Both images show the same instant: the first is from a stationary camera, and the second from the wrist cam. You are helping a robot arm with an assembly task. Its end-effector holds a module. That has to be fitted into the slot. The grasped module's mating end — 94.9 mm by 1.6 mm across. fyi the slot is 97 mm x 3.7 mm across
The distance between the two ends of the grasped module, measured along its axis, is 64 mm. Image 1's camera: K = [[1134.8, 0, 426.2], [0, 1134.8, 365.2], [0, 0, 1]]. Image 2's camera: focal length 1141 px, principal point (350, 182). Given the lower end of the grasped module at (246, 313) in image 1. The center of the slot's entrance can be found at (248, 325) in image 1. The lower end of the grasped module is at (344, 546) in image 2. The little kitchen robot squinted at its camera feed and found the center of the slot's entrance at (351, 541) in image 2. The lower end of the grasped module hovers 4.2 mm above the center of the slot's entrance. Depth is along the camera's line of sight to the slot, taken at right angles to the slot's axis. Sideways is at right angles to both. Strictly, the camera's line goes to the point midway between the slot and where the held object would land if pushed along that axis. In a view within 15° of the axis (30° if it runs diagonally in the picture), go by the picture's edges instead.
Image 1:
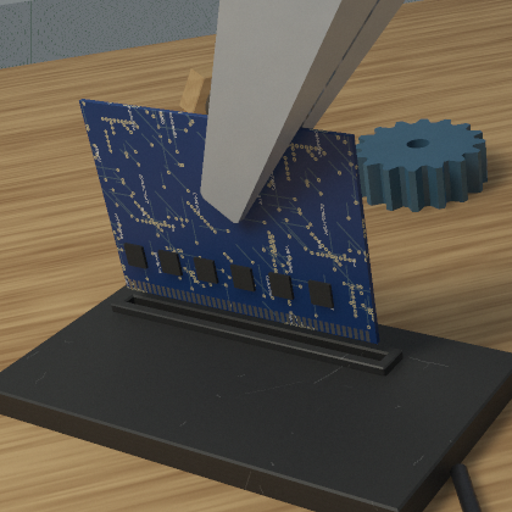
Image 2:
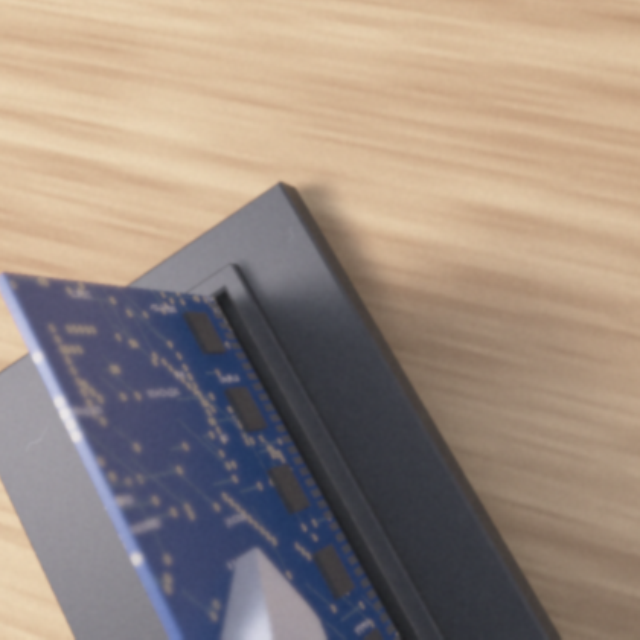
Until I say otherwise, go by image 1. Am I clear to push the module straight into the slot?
Yes. It's lined up and straight, so push it straight in.
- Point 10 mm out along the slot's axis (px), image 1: (243, 297)
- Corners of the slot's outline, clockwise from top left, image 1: (126, 300), (134, 295), (384, 352), (378, 359)
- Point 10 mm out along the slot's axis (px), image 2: (334, 551)
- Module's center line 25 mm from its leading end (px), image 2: (293, 574)
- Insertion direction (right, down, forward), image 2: [0.28, 0.14, 0.95]
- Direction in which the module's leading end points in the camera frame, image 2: [0.29, 0.14, 0.95]
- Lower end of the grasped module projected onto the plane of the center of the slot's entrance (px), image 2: (351, 542)
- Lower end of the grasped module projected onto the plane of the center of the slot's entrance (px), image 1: (248, 325)
